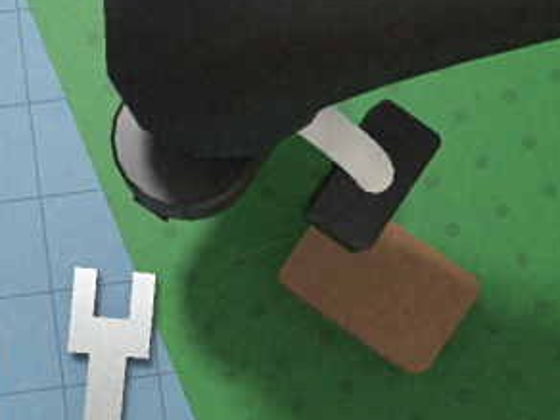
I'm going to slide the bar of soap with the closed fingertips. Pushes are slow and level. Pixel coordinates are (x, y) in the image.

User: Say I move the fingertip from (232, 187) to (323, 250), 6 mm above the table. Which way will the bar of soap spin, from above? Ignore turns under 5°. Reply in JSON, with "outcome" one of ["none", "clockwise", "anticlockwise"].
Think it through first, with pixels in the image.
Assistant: In the image, it goes mostly right.
The center of mass is at (377, 283).
The push's line passes through the center of mass.
Pushing right, through the center of mass, slides it with almost no turn.
Answer: {"outcome": "none"}
